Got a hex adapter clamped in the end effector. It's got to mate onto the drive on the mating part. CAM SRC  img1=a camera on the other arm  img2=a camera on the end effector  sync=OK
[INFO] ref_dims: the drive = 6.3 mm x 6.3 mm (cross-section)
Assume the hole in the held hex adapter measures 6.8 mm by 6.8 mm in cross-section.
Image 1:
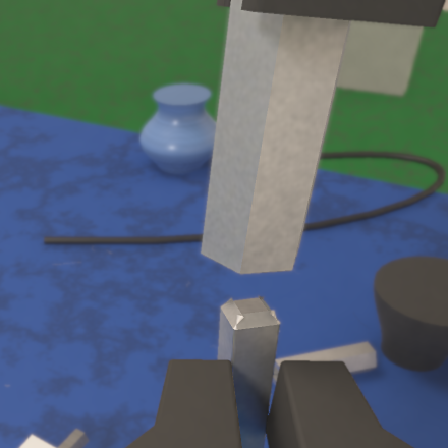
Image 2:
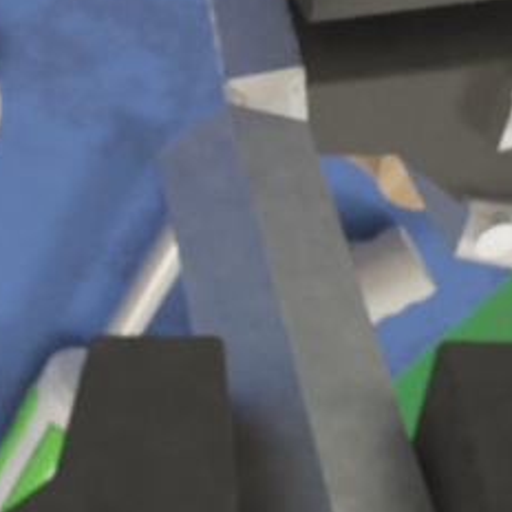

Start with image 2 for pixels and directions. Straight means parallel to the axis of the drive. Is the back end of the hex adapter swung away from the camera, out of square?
No
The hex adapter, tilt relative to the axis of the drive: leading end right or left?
left
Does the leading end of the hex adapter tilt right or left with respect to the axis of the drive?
left
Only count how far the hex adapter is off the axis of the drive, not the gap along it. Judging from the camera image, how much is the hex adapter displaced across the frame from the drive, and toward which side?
3.5 mm toward the left
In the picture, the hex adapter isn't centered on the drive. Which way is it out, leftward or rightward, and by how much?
Leftward, 3.5 mm
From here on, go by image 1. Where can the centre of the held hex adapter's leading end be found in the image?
(250, 252)
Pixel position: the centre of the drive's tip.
(250, 305)
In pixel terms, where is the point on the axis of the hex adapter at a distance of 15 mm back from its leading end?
(270, 135)
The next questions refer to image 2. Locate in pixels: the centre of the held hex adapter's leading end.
(235, 165)
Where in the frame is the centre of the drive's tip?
(269, 113)
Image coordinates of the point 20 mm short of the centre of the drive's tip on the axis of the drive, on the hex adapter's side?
(308, 296)
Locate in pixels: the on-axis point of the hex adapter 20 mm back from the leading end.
(281, 349)
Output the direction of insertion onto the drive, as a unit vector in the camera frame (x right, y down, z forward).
[0.00, -0.78, 0.63]
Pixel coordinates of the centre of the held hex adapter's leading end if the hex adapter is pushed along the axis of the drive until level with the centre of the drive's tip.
(226, 115)
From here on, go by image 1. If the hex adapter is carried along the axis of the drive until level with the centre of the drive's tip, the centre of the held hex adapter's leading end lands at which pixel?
(246, 292)
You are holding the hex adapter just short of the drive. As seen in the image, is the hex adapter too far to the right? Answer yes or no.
No
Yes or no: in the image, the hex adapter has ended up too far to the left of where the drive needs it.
Yes
